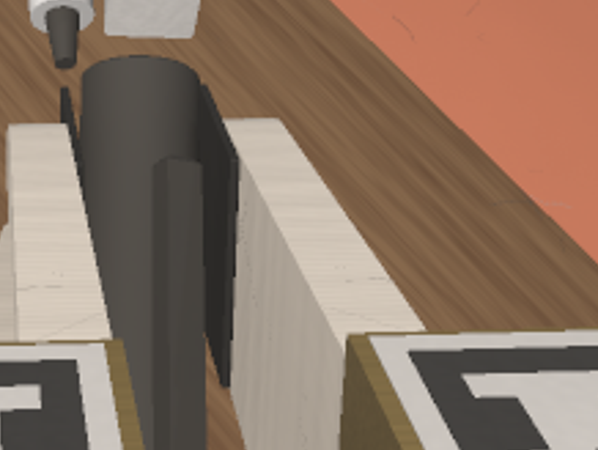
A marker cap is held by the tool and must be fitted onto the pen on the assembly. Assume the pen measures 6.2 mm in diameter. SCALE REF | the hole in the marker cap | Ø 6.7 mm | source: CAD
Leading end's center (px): (140, 76)
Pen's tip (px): (65, 63)
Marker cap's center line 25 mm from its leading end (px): (139, 375)
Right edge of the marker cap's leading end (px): (199, 77)
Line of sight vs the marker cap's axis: 67.9°
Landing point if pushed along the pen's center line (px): (138, 66)
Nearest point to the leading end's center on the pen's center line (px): (66, 74)
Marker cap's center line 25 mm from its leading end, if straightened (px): (170, 358)
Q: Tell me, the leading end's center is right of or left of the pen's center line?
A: Right
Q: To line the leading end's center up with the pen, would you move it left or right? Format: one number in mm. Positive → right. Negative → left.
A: -6.2
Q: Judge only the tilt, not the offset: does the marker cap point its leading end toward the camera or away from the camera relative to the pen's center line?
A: Toward
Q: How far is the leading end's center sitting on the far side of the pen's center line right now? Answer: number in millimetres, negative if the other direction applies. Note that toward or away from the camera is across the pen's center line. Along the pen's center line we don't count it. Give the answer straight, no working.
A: 1.3
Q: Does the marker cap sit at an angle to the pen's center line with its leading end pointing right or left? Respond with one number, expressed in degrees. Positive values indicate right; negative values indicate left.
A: 5.5
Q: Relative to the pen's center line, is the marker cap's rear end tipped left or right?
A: Left
